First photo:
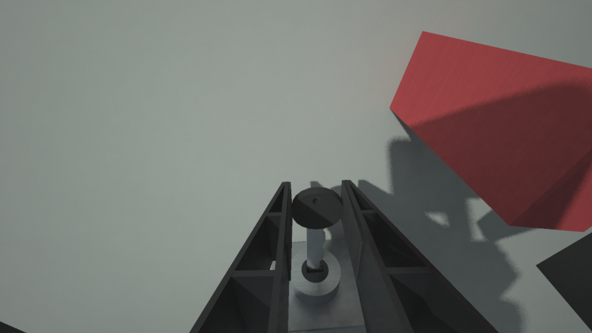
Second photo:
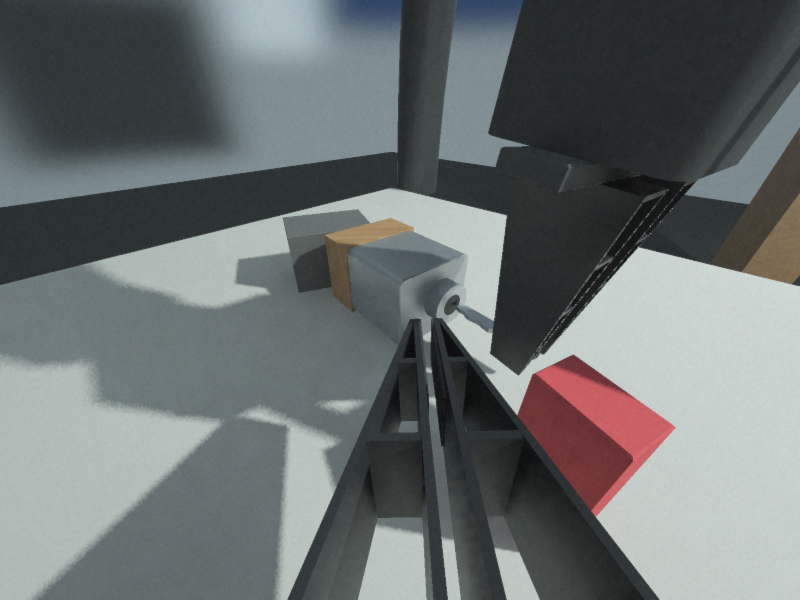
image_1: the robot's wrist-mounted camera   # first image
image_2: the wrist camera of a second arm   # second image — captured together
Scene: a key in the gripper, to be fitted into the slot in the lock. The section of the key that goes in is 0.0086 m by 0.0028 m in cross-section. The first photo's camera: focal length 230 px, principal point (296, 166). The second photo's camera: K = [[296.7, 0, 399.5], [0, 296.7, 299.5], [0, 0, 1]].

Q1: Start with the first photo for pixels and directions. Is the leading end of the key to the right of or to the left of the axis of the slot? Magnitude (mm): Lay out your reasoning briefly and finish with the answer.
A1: Tip at (315, 265), slot at (314, 269)
Gap along the axis ≈ 4.7 mm
Pushed straight in, it lands at (315, 270)
Its miss has a component of 0.2 px right
Scale that way ≈ 1.88 px/mm
Offset = 0.2 / 1.88 = 0.1 mm
So: right, 0.1 mm
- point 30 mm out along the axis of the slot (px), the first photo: (316, 233)
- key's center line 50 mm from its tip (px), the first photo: (317, 195)
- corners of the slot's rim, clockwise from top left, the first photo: (306, 266), (323, 265), (324, 271), (306, 273)
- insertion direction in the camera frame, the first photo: [0.03, 0.81, 0.59]
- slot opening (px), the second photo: (452, 305)
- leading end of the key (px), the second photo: (457, 307)
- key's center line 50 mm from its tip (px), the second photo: (533, 351)
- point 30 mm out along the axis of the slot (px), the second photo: (492, 328)
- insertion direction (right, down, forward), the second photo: [-0.64, -0.43, 0.64]
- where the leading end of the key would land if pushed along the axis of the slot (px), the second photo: (452, 303)

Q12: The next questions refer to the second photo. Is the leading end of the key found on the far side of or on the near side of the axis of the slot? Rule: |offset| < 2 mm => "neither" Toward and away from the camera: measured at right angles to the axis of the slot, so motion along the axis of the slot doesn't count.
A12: neither
